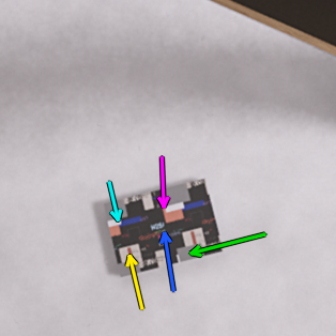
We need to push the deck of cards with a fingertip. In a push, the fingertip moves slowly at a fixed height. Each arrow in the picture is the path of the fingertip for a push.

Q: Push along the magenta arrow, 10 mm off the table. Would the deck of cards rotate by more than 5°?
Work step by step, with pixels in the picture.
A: The push goes from (161, 157) to (163, 206).
In the picture, it goes mostly down.
The center of mass is at (163, 227).
The push's line passes through the center of mass.
Pushing down, through the center of mass, slides it with almost no turn.
Answer: No.
